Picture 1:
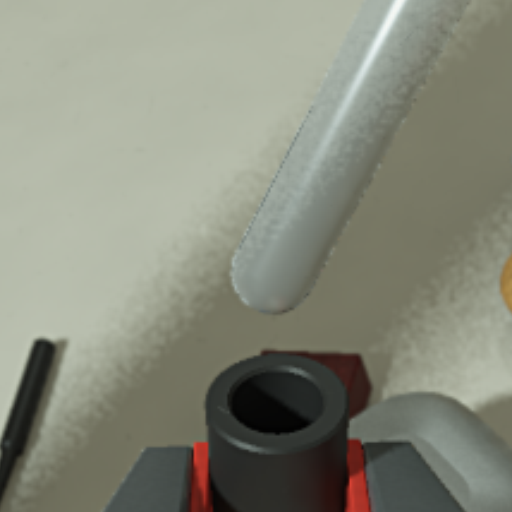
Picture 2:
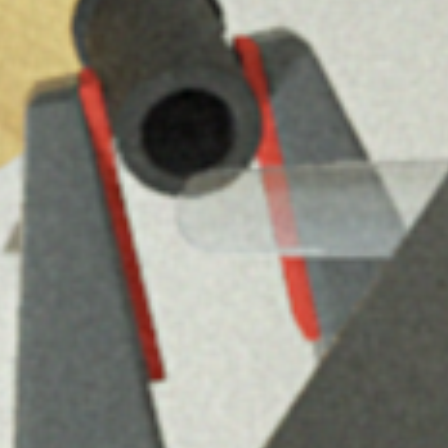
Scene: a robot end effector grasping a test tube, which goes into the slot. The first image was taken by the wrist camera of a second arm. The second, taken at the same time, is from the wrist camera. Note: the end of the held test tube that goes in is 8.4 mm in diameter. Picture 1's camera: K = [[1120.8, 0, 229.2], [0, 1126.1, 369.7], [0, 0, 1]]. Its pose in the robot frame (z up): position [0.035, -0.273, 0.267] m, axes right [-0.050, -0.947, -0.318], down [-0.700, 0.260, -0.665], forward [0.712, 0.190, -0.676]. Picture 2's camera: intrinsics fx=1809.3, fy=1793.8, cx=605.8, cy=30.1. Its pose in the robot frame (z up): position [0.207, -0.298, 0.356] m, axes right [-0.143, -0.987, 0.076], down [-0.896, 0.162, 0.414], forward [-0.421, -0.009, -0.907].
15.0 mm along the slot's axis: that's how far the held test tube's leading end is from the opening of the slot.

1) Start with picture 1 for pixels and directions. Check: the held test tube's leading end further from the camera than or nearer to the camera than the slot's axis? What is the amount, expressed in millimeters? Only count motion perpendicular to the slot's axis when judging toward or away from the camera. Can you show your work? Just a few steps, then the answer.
Picture 1: tip at (255, 306), slot at (277, 398)
Picture 2: tip at (196, 212), slot at (191, 132)
Let g be the gap along the axis, d the offset away from picture 1's camera, and s the offset to the right in picture 1
s ≈ -2.1 mm
In picture 1 it looks 9.2 mm out along the axis: 0.73 g + 0.69 d + 0.01 s = 9.2
In picture 2 it looks 7.7 mm out along the axis: 0.39 g - 0.91 d + 0.14 s = 7.7
Solving: g = 14.9 mm, d = -2.4 mm
=> 2.4 mm nearer
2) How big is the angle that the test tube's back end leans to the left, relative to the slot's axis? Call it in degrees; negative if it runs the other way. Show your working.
Tip at (255, 306)
30 mm back along its center line: (403, 26)
If it were straight, that would be at (246, 20)
The difference has a component of 162.5 px to the right
At about 11.65 px/mm, that's 162.5 / 11.65 = 13.9 mm
Its back end leans asin(13.9 / 30) = 28° that way, so its tip points to the left
=> -28
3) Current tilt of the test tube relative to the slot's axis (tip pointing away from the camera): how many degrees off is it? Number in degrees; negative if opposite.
-17
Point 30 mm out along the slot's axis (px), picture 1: (273, 162)
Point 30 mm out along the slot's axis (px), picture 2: (237, 247)
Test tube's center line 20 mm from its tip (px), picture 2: (311, 209)
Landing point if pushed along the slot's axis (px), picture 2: (175, 157)
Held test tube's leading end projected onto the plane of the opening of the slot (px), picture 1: (258, 414)
